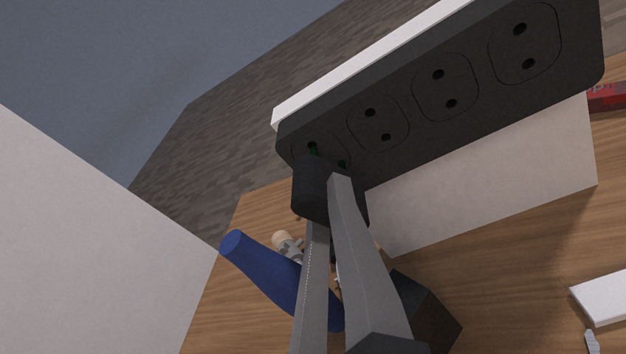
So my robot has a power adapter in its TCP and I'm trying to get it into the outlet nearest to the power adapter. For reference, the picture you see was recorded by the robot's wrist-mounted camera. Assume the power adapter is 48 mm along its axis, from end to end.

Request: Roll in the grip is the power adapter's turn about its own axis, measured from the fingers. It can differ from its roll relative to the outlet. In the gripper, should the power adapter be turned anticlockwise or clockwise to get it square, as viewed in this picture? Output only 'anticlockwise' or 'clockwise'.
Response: anticlockwise
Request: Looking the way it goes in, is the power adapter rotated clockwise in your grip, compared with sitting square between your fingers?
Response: Yes
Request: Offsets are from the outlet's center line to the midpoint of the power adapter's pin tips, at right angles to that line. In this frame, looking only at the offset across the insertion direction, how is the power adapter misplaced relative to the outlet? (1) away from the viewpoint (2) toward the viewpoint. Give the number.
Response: 2
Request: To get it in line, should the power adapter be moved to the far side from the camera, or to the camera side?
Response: To the far side from the camera, 2.4 mm.
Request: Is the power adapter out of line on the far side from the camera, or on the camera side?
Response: On the camera side, 2.4 mm.
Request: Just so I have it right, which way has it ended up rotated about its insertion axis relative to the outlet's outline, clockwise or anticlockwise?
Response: Anticlockwise
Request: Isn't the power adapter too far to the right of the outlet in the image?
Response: Yes
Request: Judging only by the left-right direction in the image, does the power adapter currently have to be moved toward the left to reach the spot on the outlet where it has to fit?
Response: Yes
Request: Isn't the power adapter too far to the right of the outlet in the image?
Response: Yes
